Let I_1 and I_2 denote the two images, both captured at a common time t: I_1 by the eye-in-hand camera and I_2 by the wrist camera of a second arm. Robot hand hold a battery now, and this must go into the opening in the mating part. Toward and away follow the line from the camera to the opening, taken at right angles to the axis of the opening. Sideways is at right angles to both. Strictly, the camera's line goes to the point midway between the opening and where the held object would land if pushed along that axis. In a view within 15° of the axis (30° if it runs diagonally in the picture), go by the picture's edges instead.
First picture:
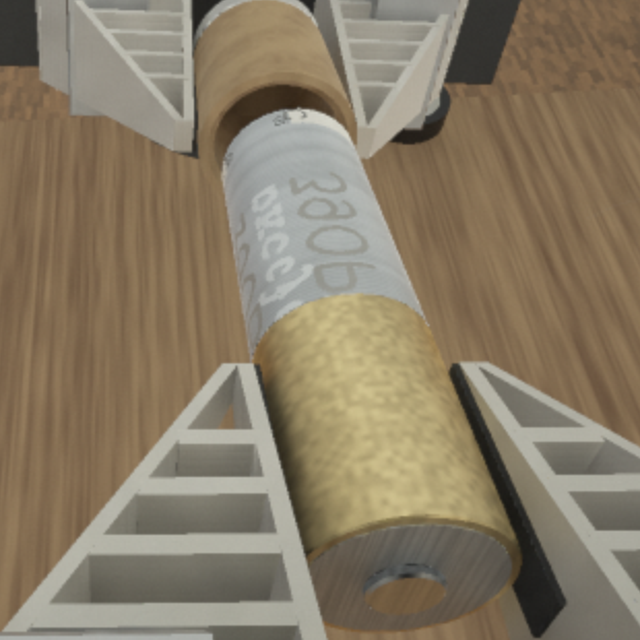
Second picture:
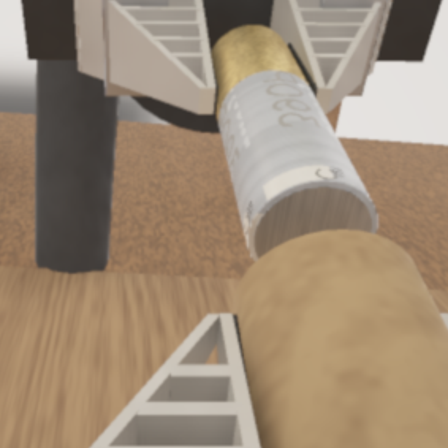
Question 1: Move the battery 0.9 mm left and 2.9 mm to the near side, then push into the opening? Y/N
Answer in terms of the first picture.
No. That move goes the wrong way. Shift the battery 0.9 mm left and 2.9 mm to the far side. Then guide it straight in.
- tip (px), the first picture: x=287, y=167
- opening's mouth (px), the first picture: x=277, y=146
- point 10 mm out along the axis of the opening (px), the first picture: x=284, y=177
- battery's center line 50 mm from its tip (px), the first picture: x=355, y=411
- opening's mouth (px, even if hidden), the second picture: x=324, y=301
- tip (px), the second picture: x=312, y=236
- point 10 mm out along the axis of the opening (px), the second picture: x=310, y=257
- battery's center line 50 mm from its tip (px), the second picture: x=261, y=100
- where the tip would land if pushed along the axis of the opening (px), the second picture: x=329, y=286
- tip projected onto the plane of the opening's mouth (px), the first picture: x=278, y=131
